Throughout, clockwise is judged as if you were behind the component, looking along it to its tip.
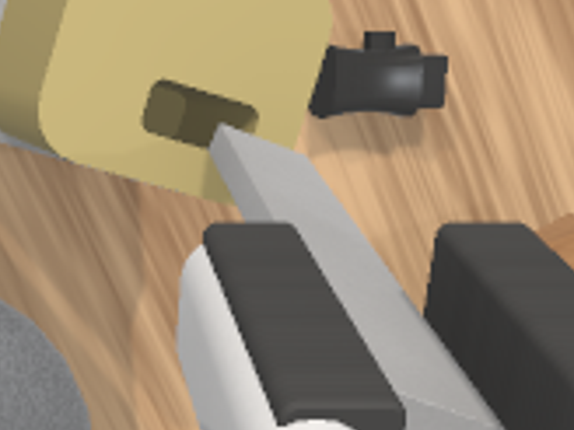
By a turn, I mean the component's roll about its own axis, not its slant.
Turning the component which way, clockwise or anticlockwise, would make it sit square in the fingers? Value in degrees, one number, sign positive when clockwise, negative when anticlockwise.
-21
